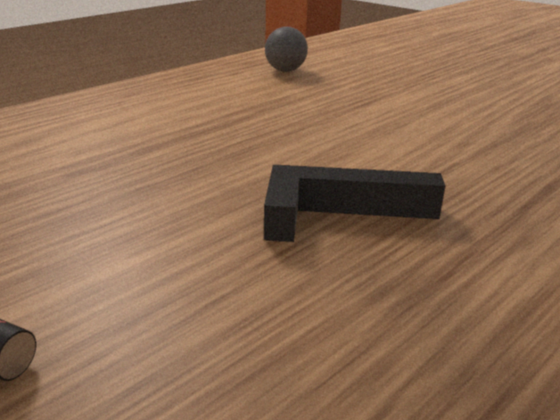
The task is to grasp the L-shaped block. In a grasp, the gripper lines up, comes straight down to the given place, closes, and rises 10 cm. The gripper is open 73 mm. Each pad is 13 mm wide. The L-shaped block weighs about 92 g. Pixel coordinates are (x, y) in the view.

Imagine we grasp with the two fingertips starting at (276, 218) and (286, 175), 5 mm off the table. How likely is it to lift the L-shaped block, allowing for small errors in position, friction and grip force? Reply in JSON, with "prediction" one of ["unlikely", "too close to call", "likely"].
{"prediction": "unlikely"}
